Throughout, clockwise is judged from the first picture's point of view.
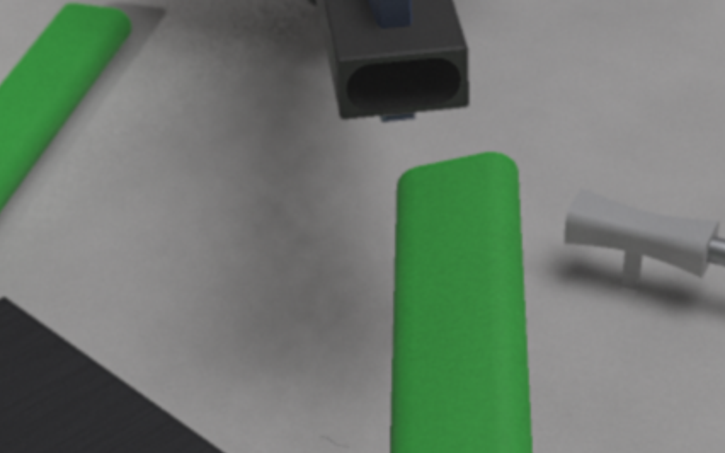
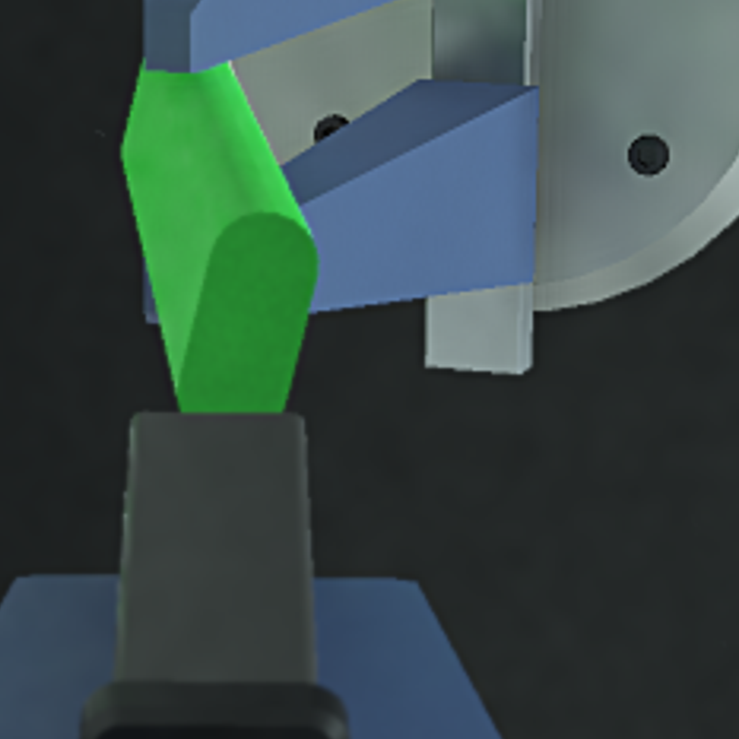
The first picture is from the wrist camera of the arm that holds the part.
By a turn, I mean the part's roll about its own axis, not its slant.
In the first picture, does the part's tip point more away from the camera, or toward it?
Away

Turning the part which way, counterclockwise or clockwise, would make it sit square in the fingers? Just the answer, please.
Clockwise

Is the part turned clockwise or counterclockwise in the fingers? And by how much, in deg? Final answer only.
14 degrees counterclockwise
